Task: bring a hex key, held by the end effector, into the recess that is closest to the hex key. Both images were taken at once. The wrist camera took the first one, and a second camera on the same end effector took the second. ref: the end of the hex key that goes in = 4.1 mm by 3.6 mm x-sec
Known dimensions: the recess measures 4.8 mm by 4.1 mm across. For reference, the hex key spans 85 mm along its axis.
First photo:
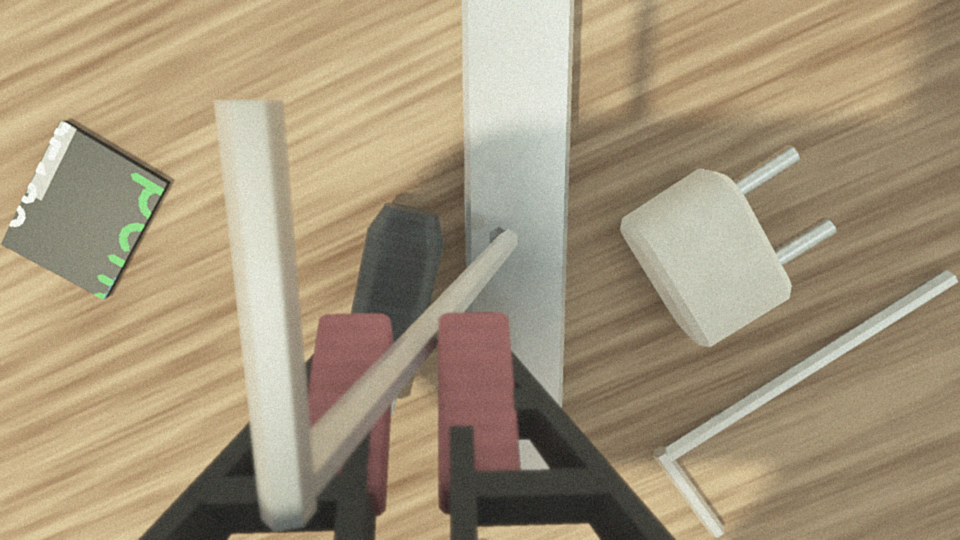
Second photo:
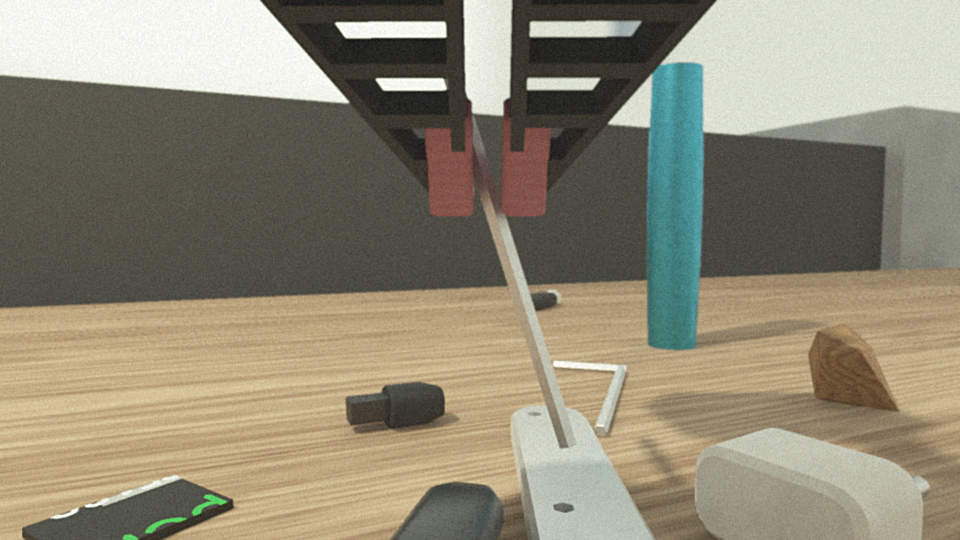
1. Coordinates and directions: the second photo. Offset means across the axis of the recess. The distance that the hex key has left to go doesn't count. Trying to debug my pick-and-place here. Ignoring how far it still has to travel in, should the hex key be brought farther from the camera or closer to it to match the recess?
Closer
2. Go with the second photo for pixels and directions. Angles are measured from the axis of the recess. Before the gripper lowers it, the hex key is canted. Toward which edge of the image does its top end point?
Left
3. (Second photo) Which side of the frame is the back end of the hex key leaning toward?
Left
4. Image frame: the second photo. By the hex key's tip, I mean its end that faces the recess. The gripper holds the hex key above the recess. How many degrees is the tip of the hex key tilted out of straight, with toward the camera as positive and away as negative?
-3°
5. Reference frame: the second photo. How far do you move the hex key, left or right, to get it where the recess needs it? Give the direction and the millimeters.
1 mm left
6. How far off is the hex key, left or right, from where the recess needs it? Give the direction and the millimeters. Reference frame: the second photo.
1 mm right
